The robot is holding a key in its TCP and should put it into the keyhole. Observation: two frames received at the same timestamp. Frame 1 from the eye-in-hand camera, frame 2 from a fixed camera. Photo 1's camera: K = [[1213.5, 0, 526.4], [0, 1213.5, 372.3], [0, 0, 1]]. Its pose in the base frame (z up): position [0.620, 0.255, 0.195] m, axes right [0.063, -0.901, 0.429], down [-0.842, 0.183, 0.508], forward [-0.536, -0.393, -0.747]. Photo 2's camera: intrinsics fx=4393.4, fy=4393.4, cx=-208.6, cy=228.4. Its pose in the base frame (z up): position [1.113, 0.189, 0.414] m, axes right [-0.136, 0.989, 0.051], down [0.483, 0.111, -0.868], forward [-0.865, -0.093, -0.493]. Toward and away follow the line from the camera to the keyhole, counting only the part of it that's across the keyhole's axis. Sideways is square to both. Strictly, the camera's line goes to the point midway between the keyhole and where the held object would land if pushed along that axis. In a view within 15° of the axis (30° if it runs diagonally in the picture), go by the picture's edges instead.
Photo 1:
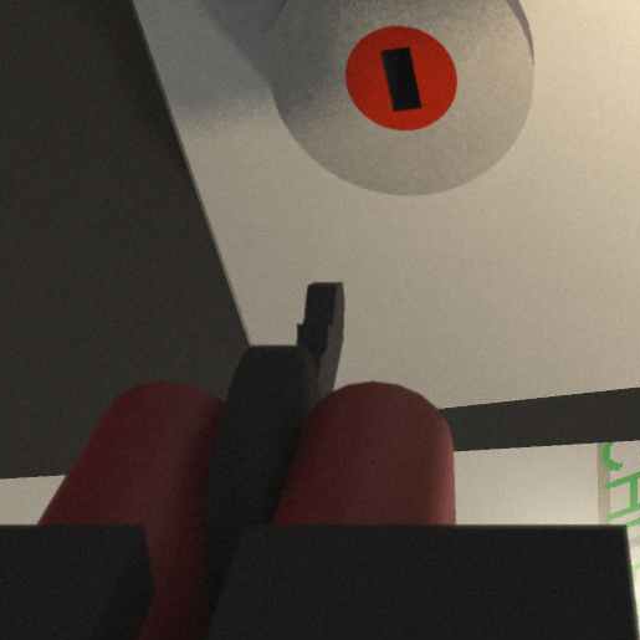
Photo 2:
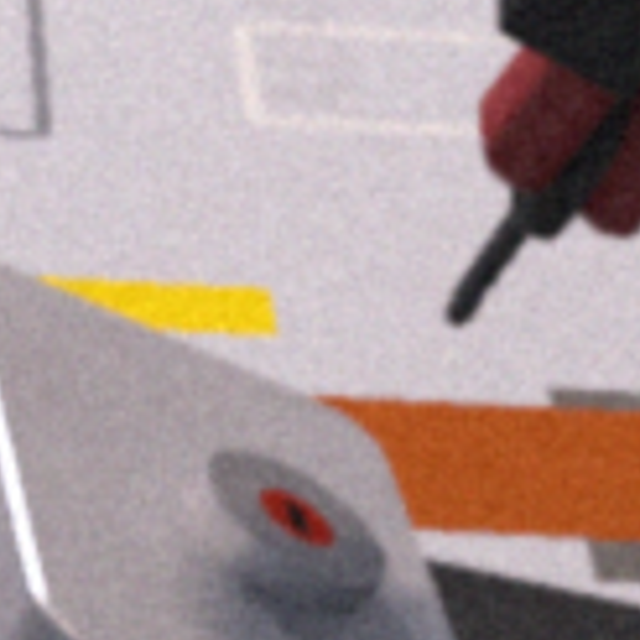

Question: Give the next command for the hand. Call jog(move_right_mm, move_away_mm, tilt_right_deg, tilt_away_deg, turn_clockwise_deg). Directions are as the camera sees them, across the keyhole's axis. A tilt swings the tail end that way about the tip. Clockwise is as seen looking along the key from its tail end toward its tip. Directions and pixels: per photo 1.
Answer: jog(2.7, -5.8, 0, 0, -8)

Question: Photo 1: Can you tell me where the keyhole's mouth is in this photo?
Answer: (401, 79)

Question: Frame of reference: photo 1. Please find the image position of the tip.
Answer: (329, 291)

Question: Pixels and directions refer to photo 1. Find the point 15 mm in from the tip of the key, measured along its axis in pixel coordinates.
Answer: (306, 391)

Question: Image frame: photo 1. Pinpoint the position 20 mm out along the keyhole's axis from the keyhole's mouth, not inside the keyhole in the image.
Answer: (385, 163)

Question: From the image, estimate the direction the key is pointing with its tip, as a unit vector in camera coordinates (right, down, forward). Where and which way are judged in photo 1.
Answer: [0.00, -0.62, 0.79]

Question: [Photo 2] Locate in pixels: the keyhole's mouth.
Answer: (297, 517)

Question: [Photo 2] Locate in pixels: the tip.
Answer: (452, 321)

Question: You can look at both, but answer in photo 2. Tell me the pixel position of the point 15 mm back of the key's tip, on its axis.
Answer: (509, 239)

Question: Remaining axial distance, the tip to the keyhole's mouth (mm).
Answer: 36 mm

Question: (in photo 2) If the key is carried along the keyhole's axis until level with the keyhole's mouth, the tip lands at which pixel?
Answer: (319, 513)

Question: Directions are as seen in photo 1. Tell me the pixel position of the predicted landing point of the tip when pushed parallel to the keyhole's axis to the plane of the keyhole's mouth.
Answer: (369, 118)

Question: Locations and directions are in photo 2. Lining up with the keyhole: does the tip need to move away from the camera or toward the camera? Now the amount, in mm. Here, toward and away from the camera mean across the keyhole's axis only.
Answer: 6 mm toward

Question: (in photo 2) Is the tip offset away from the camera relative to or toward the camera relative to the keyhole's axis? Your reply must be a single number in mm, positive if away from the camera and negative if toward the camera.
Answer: 6
